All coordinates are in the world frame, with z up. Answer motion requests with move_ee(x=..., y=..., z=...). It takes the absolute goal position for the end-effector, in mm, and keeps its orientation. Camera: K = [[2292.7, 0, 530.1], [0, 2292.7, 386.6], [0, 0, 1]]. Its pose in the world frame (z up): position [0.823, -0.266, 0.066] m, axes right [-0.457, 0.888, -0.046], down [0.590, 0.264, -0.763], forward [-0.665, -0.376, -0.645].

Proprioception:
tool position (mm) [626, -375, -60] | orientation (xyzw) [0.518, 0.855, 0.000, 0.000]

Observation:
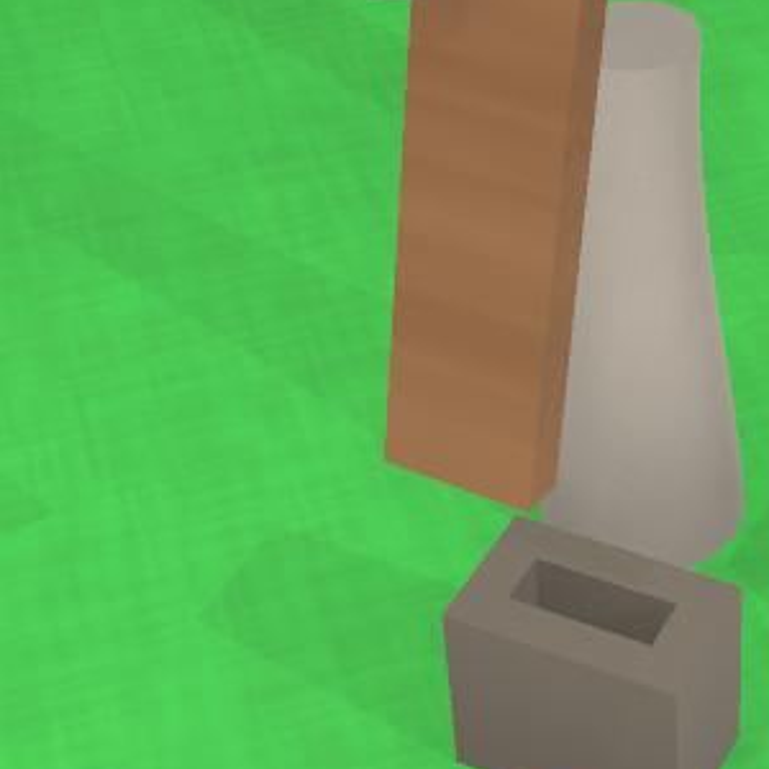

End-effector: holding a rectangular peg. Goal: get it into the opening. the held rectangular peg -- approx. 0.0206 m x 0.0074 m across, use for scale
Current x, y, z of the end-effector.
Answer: [626, -375, -60]
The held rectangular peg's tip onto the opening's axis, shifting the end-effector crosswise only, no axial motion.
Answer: move_ee(x=613, y=-365, z=-60)
